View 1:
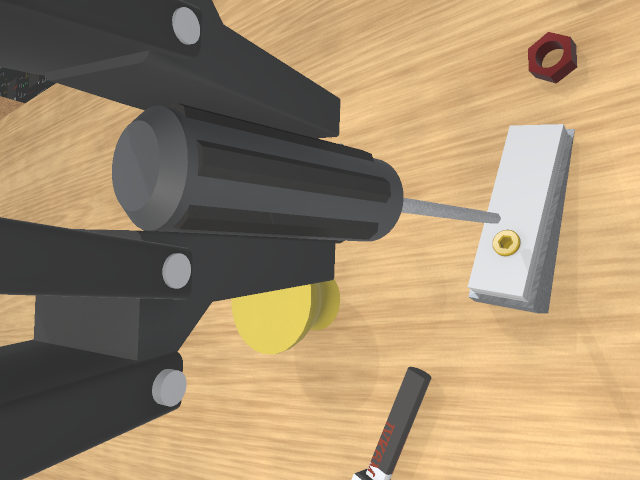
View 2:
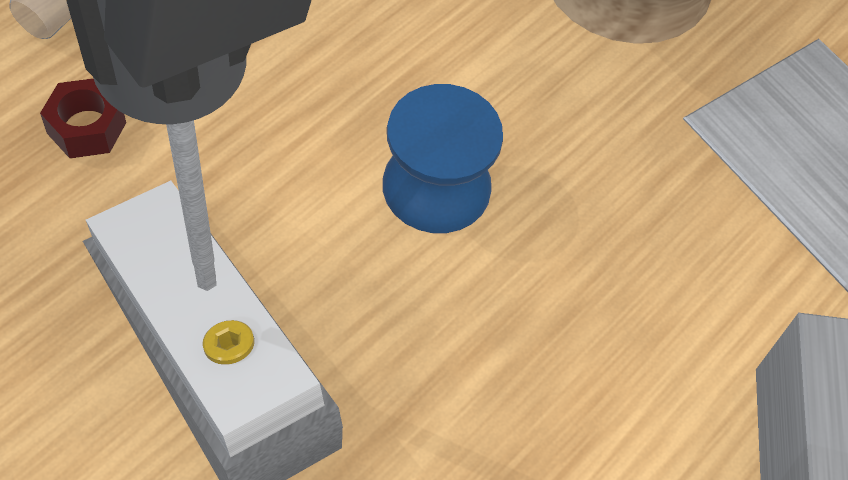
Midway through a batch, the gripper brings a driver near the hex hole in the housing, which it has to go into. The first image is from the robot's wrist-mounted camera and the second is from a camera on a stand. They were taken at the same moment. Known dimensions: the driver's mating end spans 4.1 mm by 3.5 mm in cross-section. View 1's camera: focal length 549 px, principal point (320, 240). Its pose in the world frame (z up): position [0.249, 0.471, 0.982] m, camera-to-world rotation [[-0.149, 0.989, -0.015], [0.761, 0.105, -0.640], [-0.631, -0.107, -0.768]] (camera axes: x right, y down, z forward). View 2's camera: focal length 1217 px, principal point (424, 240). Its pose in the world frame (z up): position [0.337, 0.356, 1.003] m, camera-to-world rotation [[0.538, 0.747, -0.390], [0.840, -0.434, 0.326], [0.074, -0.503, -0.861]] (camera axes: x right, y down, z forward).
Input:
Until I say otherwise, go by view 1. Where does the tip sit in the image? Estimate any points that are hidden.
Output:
(495, 218)
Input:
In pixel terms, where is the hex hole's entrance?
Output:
(505, 241)
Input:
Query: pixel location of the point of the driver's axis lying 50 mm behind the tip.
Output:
(421, 207)
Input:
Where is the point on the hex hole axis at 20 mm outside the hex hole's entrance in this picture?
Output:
(486, 221)
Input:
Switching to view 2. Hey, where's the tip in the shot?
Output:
(206, 281)
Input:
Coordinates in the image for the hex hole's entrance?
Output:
(227, 338)
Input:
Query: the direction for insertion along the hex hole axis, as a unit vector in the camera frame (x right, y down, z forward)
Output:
[0.06, 0.68, 0.73]
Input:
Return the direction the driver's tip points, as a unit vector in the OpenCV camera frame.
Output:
[-0.09, 0.43, 0.90]
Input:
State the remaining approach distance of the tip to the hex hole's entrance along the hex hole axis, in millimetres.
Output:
13.6 mm
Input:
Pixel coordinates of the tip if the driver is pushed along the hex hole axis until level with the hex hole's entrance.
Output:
(220, 326)
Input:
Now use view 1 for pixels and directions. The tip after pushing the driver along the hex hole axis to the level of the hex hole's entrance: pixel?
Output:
(508, 232)
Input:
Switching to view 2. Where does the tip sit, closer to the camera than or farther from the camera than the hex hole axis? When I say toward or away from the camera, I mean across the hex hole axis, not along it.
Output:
farther
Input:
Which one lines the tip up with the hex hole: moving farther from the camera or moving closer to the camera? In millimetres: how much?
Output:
closer, 3.6 mm
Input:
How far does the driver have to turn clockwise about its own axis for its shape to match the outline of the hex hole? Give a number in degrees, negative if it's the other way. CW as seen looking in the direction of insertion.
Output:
5
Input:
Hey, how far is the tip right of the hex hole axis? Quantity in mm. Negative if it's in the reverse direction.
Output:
-0.7
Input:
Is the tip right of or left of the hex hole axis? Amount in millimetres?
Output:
left, 0.7 mm
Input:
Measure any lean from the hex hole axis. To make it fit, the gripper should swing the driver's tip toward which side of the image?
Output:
Right
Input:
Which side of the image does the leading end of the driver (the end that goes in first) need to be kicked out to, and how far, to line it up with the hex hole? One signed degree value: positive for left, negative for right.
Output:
-3°
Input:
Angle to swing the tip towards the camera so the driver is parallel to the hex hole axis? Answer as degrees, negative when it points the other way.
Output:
19
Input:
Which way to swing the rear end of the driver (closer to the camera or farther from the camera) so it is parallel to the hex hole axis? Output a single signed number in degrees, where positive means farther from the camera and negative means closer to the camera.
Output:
19
